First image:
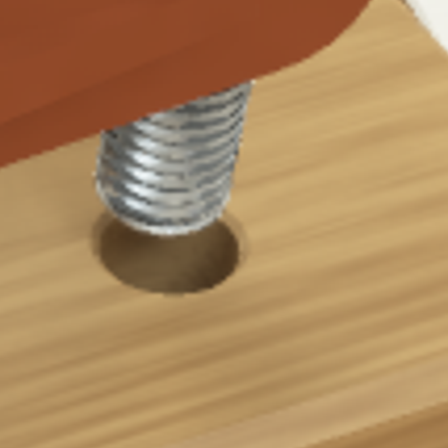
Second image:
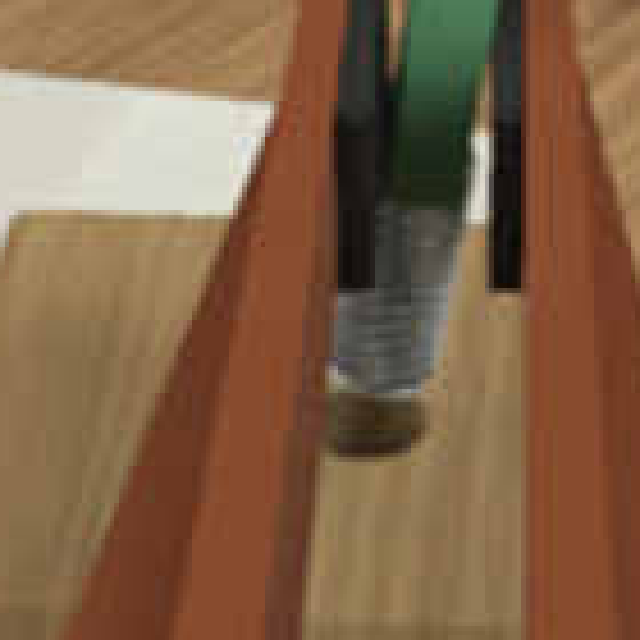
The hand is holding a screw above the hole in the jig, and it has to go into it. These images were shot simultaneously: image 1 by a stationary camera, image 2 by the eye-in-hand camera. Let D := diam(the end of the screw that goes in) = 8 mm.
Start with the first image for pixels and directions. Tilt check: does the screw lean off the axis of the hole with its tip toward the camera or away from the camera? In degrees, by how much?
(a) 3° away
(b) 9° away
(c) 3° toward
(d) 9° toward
b
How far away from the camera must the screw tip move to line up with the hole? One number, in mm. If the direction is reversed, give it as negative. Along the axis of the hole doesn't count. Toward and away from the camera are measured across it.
1.4
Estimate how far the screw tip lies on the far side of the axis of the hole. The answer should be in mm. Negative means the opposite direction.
-1.4
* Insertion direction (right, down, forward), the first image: [-0.05, 0.81, 0.58]
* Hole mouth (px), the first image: [169, 242]
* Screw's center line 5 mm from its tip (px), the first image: [172, 128]
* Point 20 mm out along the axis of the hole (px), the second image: [364, 160]
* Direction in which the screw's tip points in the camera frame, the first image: [-0.13, 0.71, 0.69]
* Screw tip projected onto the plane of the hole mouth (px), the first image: [156, 257]
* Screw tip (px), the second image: [377, 364]
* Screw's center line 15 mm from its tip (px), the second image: [415, 173]
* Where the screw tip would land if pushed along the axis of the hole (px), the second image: [378, 429]
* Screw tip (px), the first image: [160, 187]
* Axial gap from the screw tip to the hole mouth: 5.2 mm
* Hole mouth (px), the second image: [367, 416]
